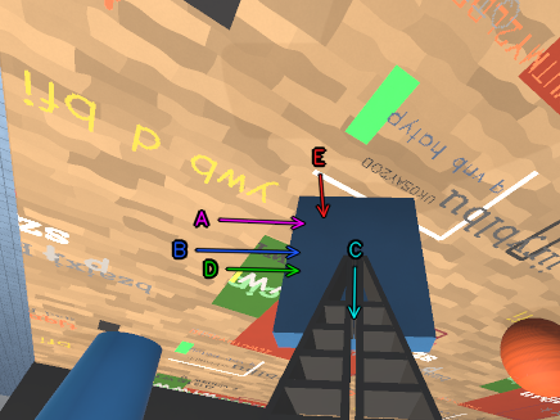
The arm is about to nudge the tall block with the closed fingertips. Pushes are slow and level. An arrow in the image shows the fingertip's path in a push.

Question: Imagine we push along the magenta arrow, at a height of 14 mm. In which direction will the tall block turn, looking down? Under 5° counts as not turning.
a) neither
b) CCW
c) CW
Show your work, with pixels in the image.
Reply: The push goes from [219, 219] to [303, 223].
In the image, it goes mostly right.
The center of mass is at [355, 262]. Projected to the push's height, it's at [355, 224].
The push's line passes through the center of mass.
Pushing right, through the center of mass, slides it with almost no turn.
Answer: a
